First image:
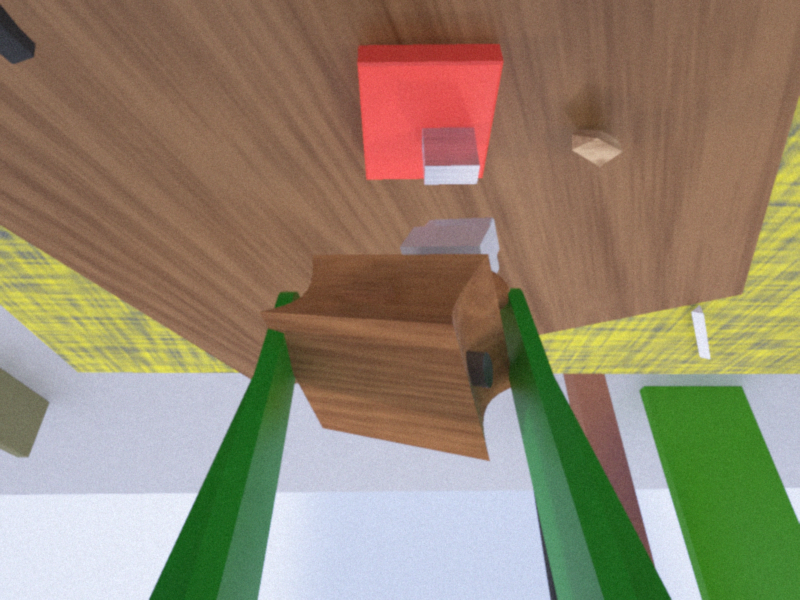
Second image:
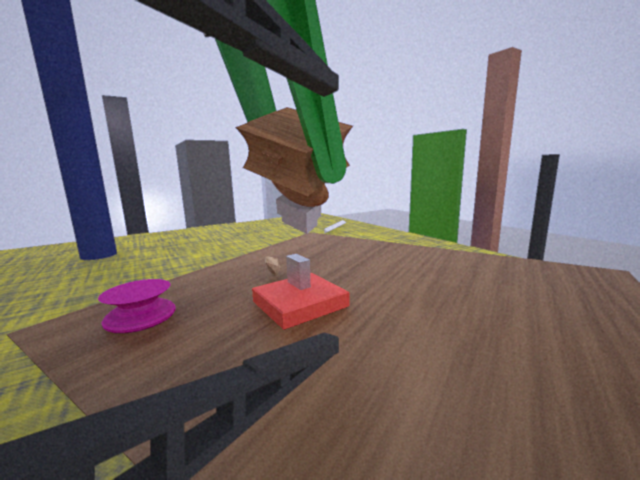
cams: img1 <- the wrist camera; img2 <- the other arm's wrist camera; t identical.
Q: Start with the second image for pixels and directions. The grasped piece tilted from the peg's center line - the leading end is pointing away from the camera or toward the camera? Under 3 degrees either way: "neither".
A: Away
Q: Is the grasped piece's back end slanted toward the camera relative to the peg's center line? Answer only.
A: Yes
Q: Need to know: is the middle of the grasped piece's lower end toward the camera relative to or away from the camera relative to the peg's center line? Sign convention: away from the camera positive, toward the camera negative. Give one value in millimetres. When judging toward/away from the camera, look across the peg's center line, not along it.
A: 4.9
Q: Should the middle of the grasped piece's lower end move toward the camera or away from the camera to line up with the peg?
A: Toward
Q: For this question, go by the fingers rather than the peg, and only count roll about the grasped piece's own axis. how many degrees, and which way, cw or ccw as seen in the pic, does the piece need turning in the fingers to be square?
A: 16° cw
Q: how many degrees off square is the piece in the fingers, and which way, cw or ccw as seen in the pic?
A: 16° ccw
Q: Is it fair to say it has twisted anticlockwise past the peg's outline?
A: Yes
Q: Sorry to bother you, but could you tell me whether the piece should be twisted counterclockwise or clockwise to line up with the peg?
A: Clockwise
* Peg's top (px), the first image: [451, 175]
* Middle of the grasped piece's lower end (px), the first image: [463, 234]
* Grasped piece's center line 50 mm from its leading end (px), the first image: [414, 319]
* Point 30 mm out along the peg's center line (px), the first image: [457, 231]
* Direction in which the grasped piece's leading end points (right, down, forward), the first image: [0.39, -0.62, 0.68]
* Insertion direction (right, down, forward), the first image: [-0.02, -0.84, 0.55]
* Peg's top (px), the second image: [297, 257]
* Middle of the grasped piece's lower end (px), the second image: [299, 223]
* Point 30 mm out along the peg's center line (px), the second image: [296, 221]
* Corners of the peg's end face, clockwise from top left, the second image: [286, 255], [296, 253], [309, 259], [299, 262]
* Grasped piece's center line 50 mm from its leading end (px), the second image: [297, 167]
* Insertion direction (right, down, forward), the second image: [0.02, 0.97, 0.23]
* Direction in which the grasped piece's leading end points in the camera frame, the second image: [-0.02, 0.75, 0.66]
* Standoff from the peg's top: 27.4 mm
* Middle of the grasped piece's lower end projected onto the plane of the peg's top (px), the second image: [300, 256]
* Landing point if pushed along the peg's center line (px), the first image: [457, 183]
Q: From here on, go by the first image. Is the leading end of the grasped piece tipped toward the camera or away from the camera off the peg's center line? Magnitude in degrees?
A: Away, 19 degrees
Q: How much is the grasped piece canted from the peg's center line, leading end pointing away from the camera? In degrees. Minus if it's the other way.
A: 19
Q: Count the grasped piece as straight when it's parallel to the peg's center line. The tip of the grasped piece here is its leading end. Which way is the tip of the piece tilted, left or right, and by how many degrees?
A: Right, 21 degrees
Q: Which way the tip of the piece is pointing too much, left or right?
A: It points too much to the right.
